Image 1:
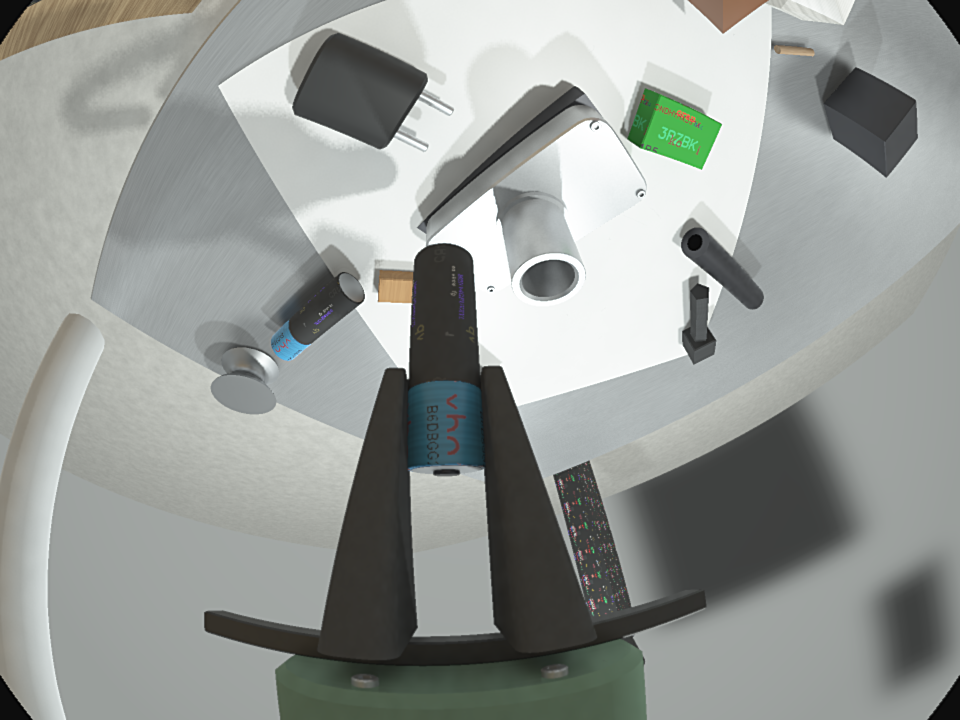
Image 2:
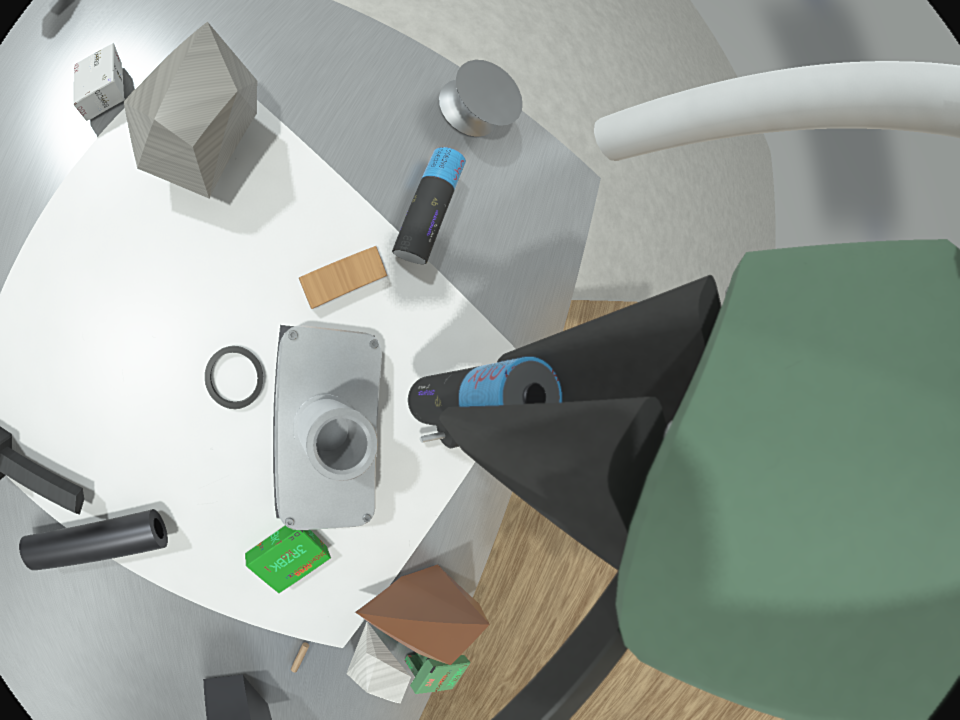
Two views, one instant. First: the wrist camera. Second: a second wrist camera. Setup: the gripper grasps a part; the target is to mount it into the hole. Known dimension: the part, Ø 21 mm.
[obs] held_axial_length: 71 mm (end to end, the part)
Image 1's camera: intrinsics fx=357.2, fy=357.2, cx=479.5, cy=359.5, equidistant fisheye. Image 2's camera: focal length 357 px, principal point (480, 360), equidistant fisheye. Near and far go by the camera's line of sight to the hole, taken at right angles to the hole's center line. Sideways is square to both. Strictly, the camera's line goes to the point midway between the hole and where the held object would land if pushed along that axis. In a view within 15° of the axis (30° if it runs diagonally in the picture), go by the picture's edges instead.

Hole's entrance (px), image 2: (342, 445)
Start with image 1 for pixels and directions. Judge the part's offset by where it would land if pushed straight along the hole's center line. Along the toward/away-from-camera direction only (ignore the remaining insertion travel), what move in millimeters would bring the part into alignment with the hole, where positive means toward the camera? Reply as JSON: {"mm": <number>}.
{"mm": -19}
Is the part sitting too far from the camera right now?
No
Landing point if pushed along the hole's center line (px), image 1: (443, 259)
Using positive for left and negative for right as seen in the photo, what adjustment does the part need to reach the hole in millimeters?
-37 mm
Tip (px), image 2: (430, 400)
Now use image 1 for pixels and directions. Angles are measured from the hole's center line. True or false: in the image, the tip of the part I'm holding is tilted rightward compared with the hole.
True
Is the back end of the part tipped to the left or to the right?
left
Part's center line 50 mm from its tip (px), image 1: (444, 400)
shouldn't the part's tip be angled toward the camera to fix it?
no
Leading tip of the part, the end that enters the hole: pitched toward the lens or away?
Toward the lens
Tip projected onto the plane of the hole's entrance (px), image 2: (429, 399)
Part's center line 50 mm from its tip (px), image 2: (492, 398)
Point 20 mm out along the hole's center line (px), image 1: (559, 322)
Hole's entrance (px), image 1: (549, 281)
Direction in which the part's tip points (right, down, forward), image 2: [-0.50, 0.11, 0.86]
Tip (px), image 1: (443, 262)
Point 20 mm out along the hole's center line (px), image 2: (355, 457)
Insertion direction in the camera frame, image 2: [-0.57, 0.00, 0.82]
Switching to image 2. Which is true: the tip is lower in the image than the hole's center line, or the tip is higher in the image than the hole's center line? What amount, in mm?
Higher, 32 mm
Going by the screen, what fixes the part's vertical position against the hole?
Bring it lower
